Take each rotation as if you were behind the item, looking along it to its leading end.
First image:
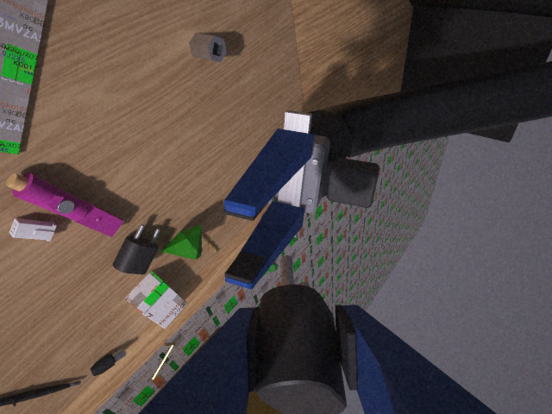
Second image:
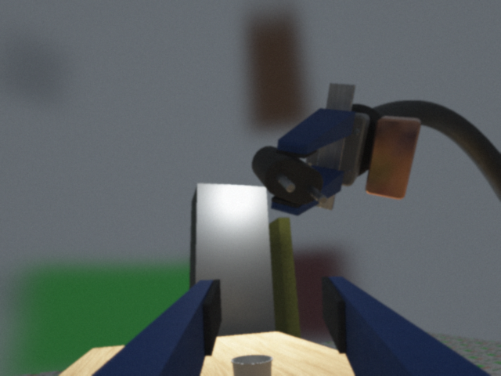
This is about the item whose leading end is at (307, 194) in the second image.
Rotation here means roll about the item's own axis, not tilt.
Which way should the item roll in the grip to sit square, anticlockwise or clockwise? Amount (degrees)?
Clockwise, 21°
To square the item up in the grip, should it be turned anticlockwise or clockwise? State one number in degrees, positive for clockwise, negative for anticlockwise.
21
